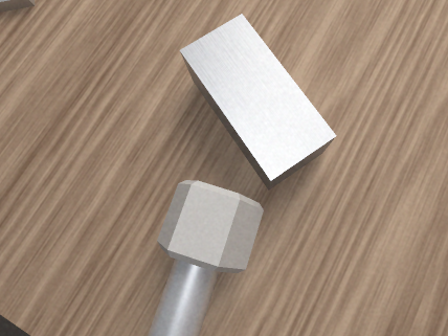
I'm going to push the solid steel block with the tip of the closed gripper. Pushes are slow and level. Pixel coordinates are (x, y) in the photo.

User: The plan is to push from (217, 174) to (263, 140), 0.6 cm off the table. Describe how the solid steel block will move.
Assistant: It slides, and turns counterclockwise by about 20° (seen from above).
